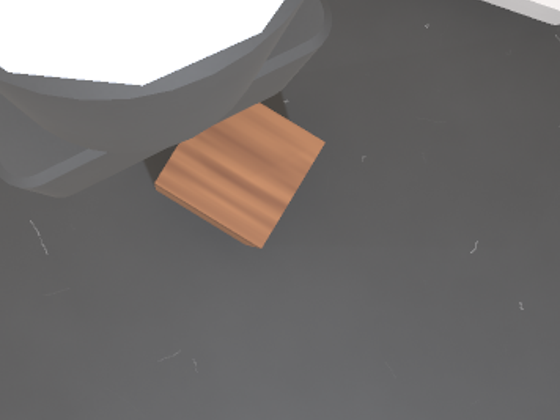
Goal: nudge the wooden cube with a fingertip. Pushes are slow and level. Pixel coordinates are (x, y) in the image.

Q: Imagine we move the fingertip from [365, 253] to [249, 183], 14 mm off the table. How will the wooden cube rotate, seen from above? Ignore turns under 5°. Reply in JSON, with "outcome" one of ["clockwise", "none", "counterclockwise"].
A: {"outcome": "none"}
